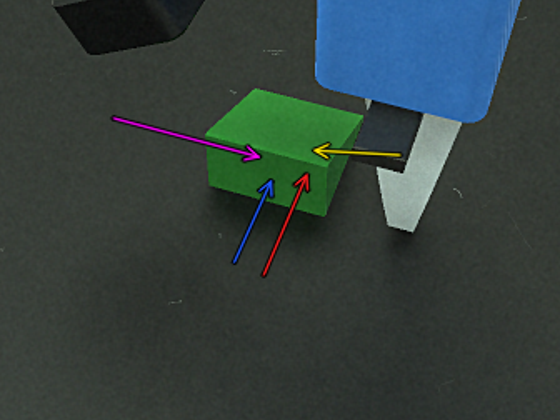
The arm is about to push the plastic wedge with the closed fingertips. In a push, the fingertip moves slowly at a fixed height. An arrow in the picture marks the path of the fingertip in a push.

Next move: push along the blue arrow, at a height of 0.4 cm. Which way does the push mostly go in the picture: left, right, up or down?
up

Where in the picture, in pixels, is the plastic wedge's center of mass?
(282, 148)

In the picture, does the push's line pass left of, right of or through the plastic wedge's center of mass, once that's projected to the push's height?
Through it

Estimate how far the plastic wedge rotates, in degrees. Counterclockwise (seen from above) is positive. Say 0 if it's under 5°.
0
